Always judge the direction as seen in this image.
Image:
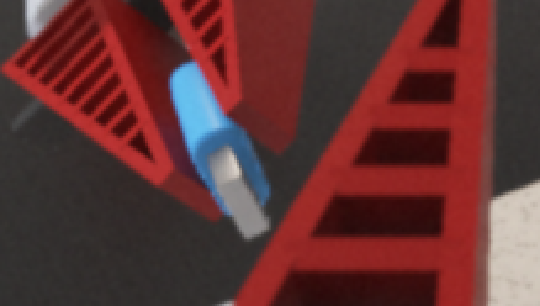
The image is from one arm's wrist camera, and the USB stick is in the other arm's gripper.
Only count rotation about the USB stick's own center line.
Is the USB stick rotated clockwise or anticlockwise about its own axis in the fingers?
Clockwise
